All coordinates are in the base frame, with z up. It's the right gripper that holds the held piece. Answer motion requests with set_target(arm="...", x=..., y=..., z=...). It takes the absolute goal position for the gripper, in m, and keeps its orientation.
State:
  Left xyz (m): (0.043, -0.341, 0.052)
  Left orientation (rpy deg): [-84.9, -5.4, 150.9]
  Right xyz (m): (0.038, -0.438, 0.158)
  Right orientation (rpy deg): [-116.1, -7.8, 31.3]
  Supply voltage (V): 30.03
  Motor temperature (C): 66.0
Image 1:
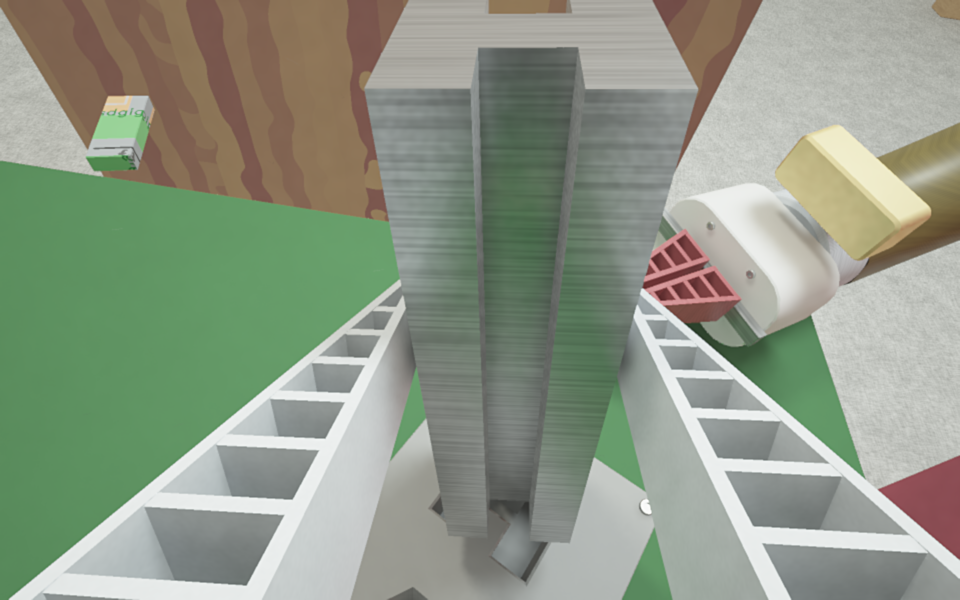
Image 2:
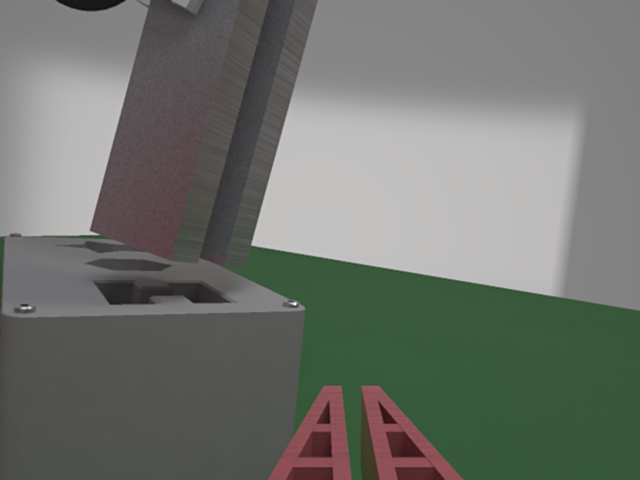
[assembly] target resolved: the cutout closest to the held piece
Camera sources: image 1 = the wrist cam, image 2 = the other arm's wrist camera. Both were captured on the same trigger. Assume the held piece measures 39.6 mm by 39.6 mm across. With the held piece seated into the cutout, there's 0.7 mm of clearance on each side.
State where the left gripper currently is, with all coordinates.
(0.043, -0.341, 0.052)

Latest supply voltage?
30.03 V

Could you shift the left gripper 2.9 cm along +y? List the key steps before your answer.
Now at (0.043, -0.341, 0.052)
Move by (0.000, 0.029, 0.000)
x: 0.043 + 0.000 = 0.043
y: -0.341 + 0.029 = -0.312
z: 0.052 + 0.000 = 0.052
So: set_target(arm="left", x=0.043, y=-0.312, z=0.052)
